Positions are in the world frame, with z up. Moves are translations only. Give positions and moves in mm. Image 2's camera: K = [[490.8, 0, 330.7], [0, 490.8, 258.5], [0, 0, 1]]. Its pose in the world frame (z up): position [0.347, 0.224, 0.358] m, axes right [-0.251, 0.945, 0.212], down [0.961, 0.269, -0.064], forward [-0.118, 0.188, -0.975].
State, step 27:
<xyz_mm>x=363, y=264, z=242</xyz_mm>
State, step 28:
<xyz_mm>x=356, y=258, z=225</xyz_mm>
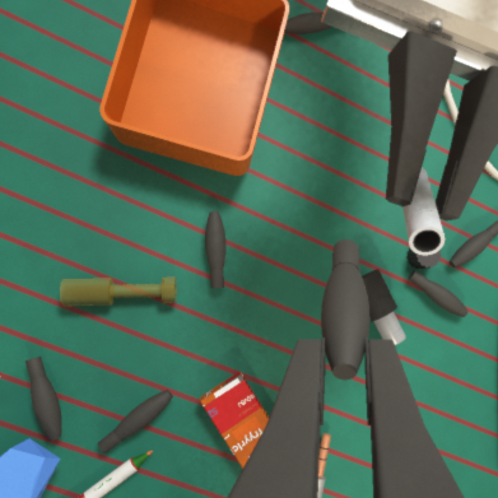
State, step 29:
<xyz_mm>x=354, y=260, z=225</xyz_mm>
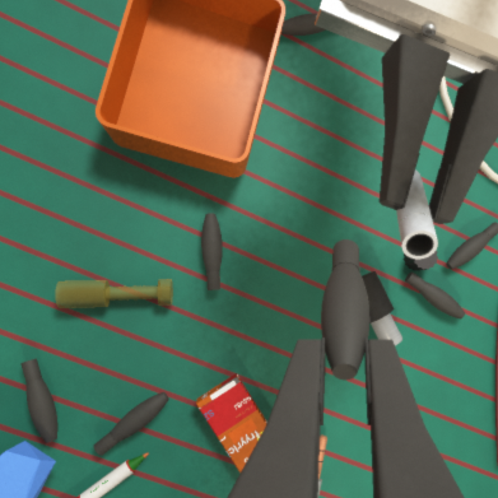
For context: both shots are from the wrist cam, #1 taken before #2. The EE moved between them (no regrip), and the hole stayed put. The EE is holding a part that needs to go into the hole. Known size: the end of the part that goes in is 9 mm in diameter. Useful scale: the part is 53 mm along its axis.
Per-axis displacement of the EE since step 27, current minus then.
x=-9, y=-4, z=-17
